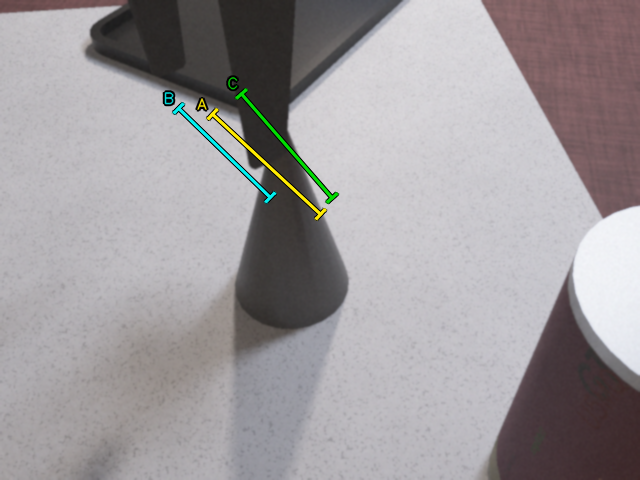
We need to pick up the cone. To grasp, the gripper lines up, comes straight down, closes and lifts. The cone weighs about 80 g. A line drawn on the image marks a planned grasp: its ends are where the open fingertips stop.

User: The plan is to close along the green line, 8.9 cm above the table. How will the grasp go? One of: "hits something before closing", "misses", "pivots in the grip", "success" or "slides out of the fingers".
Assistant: success
